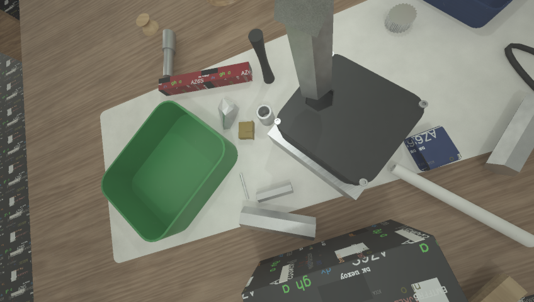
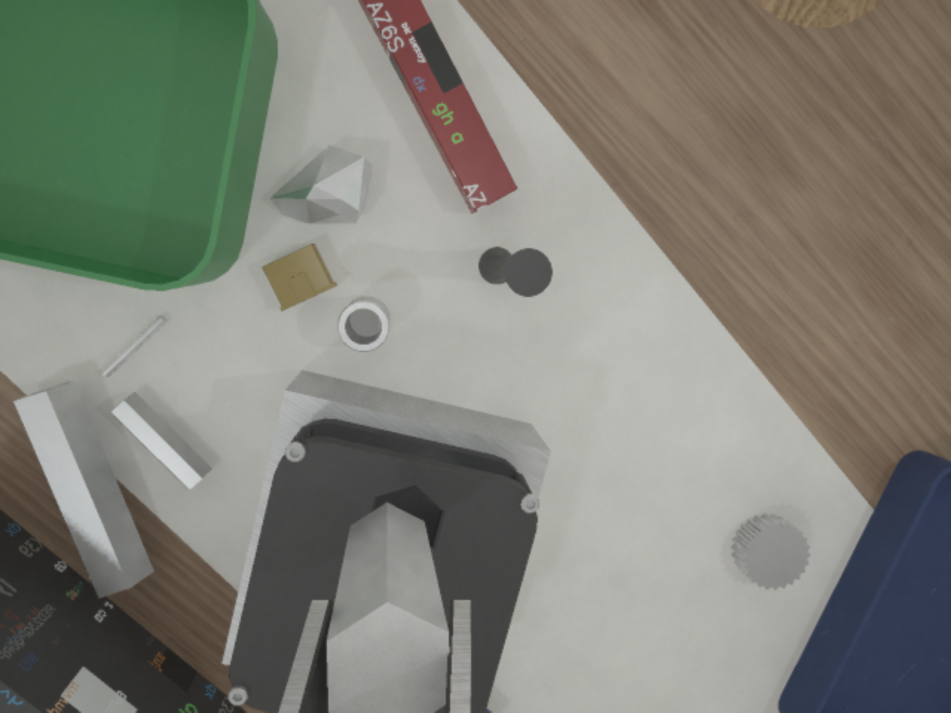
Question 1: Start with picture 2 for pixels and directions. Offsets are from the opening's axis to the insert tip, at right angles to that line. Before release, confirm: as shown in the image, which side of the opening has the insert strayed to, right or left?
Left

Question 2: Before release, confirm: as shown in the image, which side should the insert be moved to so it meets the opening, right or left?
Right

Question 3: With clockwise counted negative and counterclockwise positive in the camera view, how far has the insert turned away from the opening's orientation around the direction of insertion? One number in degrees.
+15.3°

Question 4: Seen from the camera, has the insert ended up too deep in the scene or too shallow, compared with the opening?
Too shallow

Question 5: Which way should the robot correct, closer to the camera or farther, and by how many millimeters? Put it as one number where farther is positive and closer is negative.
+4.2 mm

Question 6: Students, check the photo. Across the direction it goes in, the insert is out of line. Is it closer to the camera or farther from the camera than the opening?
Closer

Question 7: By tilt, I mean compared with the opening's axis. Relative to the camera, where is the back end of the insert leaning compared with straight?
Toward the camera

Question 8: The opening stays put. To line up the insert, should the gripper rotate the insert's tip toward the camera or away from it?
Rotate the tip 8.3° toward the camera.
